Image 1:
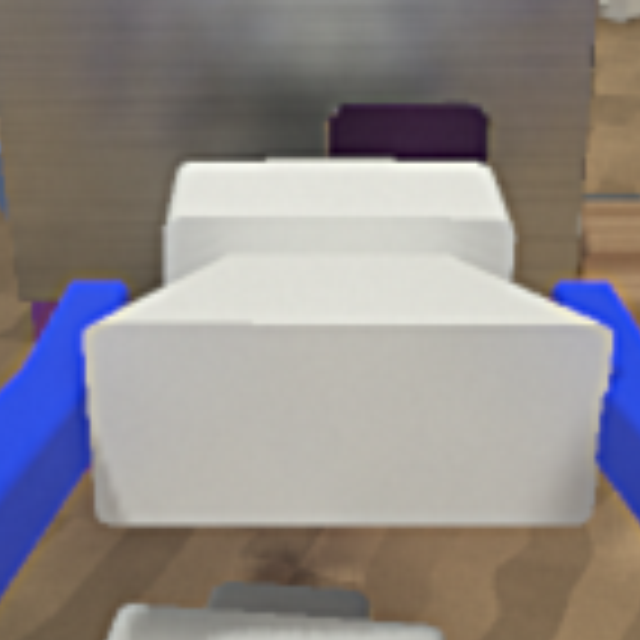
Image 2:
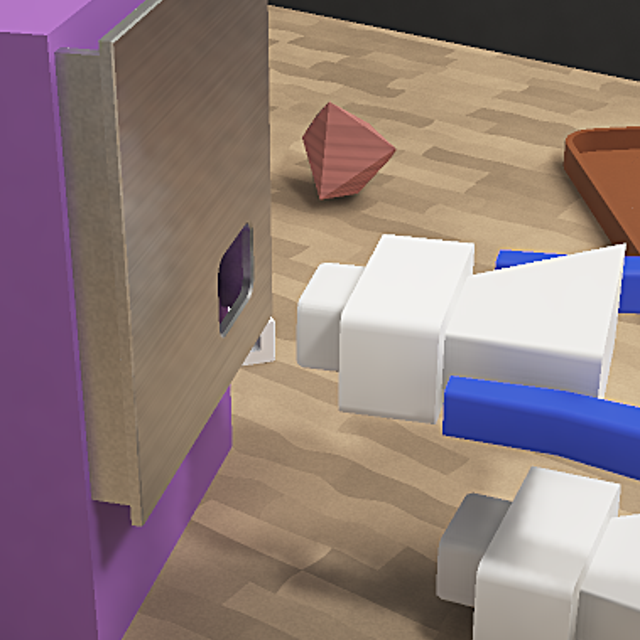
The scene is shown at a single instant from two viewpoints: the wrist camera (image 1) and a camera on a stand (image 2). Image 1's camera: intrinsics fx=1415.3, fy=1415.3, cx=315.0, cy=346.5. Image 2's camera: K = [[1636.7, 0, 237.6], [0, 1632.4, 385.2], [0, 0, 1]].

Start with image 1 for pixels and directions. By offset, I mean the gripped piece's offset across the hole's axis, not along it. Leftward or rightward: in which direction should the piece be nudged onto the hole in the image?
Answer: Rightward
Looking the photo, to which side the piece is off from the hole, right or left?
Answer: Left
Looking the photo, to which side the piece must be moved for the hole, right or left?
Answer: Right
